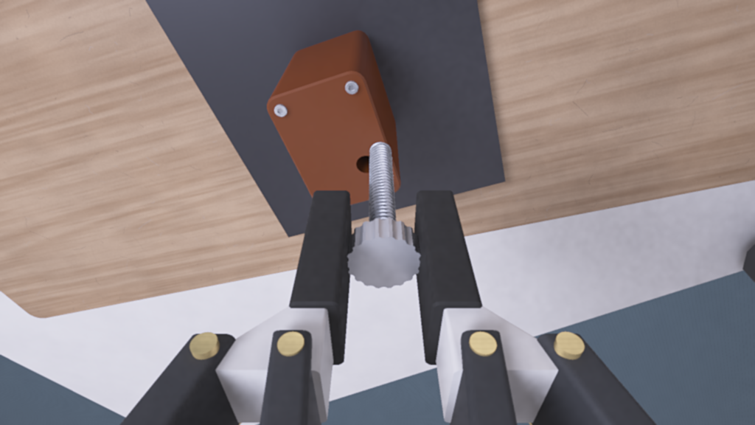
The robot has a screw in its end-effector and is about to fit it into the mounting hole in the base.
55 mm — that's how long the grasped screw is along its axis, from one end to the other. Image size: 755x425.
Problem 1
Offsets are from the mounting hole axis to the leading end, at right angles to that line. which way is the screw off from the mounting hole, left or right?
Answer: right
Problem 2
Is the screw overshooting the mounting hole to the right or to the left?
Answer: right
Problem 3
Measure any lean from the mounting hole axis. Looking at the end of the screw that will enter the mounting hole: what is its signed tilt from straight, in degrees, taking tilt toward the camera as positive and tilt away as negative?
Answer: 2°
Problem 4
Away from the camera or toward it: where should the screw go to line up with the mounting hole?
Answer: Away from it
